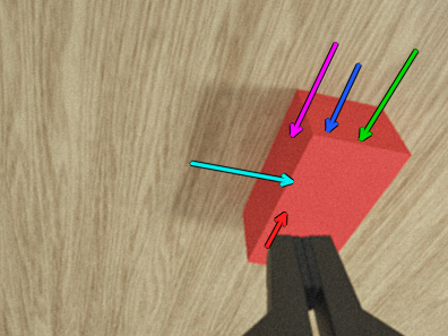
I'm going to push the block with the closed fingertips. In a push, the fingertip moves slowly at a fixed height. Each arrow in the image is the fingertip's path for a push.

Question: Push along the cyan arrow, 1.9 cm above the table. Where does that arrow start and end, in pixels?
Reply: From (191, 163) to (291, 181)

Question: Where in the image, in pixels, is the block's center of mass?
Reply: (311, 188)

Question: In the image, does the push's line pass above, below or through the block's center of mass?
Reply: Through it

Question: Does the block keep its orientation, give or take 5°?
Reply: Yes
